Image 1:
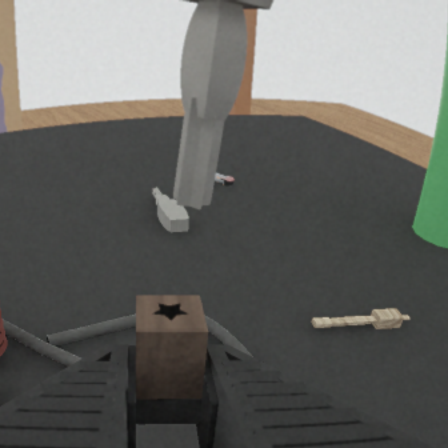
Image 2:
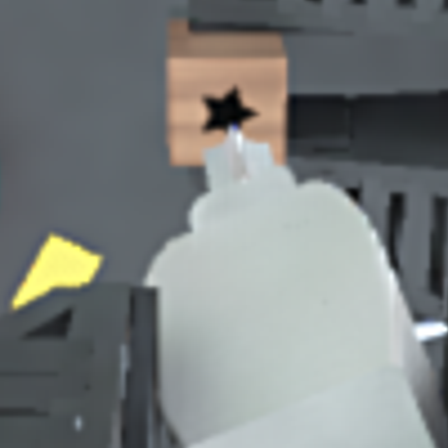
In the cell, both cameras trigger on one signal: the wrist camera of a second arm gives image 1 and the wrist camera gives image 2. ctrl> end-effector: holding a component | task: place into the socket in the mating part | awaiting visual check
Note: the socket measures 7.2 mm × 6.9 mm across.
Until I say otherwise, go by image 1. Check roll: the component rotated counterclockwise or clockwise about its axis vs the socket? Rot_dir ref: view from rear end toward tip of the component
Counterclockwise
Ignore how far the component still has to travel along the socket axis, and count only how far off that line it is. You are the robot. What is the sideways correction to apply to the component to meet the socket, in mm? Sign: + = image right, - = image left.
-2.9 mm
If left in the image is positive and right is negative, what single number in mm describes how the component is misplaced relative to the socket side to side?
-2.9 mm
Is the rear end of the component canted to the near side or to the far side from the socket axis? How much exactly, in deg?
Near side, 0.9°
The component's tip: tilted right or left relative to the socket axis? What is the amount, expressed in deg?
Left, 6.1°
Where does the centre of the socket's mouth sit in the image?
(170, 310)
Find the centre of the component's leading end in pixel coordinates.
(190, 203)
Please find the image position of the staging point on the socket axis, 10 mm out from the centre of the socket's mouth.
(172, 263)
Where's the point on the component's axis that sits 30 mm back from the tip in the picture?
(216, 30)
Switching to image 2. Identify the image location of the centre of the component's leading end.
(235, 156)
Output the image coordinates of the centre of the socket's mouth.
(227, 113)
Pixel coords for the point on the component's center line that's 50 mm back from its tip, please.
(282, 332)
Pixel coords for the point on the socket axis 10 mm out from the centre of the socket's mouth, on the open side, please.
(230, 143)
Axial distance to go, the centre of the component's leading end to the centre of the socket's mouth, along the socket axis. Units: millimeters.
21.7 mm
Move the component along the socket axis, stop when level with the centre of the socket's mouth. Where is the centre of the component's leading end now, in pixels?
(227, 90)
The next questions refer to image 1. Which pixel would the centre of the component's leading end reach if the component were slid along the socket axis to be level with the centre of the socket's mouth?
(185, 311)
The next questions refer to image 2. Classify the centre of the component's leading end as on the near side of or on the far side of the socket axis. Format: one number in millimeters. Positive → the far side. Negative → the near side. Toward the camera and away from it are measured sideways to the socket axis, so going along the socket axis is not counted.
-2.9
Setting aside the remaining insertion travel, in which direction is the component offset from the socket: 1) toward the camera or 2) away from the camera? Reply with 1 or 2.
1
